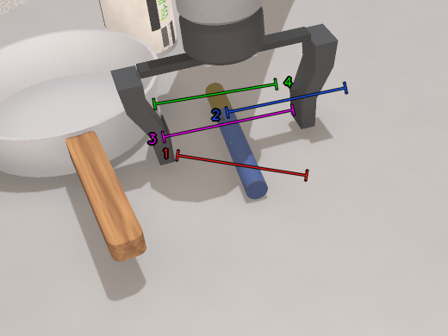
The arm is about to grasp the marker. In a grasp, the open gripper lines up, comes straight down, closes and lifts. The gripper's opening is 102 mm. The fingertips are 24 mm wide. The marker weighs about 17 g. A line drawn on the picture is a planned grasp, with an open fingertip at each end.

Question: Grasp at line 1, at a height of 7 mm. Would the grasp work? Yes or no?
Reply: Yes
